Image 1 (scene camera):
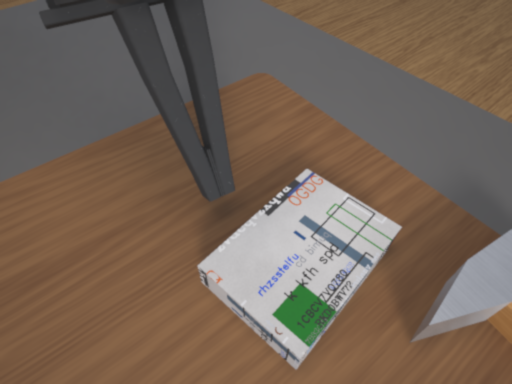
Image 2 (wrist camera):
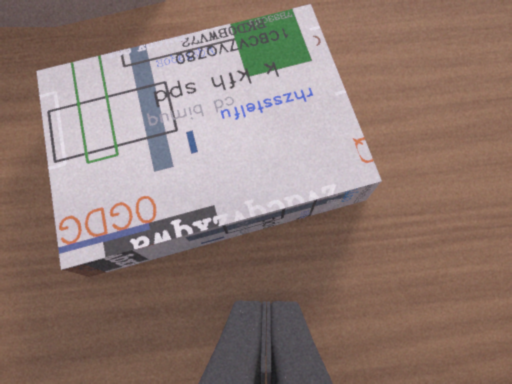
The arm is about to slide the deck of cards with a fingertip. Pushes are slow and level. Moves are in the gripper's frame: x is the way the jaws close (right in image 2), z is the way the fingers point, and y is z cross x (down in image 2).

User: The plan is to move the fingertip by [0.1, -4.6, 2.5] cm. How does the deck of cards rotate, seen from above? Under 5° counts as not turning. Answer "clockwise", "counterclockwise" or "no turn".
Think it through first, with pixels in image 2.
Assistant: The push goes from [266, 327] to [269, 155].
In image 2, it goes mostly up.
The center of mass is at [203, 136]. Projected to the push's height, it's at [200, 128].
The push's line passes right of the center of mass.
Pushing up, right of the center of mass, turns it counterclockwise.
Answer: counterclockwise
